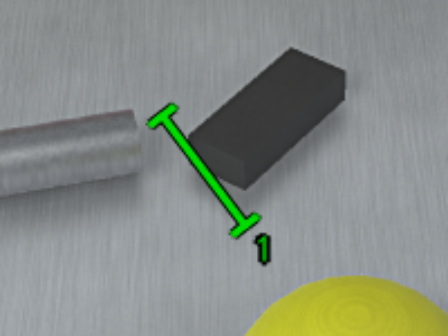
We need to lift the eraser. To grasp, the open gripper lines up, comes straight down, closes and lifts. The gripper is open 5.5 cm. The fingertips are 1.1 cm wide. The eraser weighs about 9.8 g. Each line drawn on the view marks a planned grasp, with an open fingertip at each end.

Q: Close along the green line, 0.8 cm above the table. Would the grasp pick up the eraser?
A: No
